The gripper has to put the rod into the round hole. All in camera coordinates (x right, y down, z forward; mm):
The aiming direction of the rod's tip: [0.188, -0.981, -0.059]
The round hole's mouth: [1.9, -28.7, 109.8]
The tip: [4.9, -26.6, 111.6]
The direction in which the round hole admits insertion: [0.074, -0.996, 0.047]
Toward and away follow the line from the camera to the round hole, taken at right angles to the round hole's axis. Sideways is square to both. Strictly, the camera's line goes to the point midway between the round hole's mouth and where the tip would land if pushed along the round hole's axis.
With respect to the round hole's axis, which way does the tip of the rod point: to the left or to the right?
Right
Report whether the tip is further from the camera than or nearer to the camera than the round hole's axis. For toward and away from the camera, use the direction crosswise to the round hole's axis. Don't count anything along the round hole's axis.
Further
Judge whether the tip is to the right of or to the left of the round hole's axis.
Right
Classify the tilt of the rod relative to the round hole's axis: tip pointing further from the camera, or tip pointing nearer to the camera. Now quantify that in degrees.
6.0 degrees nearer
